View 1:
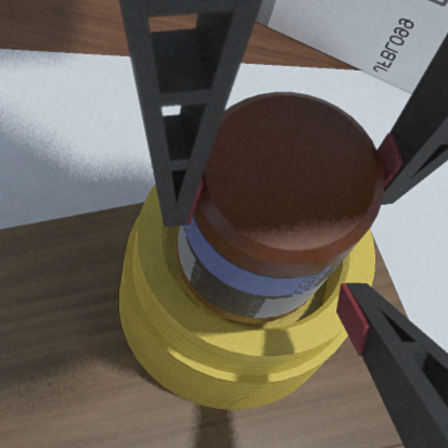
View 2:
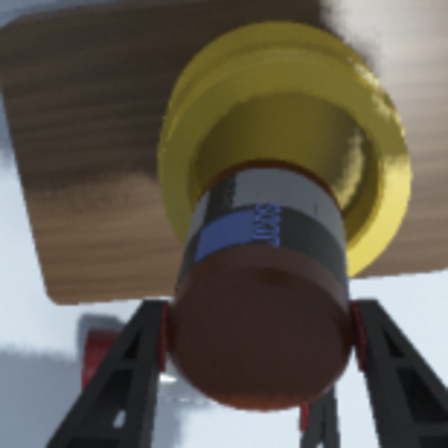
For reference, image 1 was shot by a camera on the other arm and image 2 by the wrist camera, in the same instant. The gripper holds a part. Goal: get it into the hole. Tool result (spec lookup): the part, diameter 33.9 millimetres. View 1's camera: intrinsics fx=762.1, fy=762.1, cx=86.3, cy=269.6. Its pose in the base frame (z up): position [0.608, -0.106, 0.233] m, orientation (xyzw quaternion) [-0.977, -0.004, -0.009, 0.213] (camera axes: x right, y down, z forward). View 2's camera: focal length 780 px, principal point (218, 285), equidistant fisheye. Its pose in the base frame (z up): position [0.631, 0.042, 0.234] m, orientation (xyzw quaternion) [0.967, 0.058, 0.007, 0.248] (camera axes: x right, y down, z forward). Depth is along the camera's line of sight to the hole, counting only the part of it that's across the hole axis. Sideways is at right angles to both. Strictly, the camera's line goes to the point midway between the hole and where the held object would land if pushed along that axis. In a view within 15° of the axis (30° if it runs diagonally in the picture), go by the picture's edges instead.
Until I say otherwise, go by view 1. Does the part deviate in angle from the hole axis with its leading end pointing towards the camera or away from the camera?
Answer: Away
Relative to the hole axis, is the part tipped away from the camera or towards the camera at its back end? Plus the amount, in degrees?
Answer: 7.6° towards
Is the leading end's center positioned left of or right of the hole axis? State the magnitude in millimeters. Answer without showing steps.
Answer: 0.2 mm left
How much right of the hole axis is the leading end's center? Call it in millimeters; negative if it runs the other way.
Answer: -0.2
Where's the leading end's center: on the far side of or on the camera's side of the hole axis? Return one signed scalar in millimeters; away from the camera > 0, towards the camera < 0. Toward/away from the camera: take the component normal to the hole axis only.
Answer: -7.7
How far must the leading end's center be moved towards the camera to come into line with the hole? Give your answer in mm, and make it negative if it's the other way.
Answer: -7.7
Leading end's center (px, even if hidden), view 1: (248, 254)
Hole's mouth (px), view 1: (255, 242)
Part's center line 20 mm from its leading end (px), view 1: (264, 223)
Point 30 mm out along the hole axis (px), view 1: (287, 178)
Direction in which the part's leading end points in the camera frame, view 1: [0.04, 0.31, 0.95]
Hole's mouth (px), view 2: (287, 184)
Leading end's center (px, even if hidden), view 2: (268, 222)
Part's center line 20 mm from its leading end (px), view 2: (264, 271)
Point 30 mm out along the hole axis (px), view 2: (297, 240)
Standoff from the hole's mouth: 7.1 mm
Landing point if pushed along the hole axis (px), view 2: (266, 209)
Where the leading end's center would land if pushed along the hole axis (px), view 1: (242, 267)
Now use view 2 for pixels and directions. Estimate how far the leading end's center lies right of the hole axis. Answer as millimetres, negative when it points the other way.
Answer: -5.5
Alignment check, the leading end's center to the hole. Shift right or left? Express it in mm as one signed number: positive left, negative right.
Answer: -5.5
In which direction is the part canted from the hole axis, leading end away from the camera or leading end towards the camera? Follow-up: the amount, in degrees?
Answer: 5.5° towards
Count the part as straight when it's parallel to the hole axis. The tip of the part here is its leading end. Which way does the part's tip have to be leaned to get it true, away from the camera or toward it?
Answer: Away
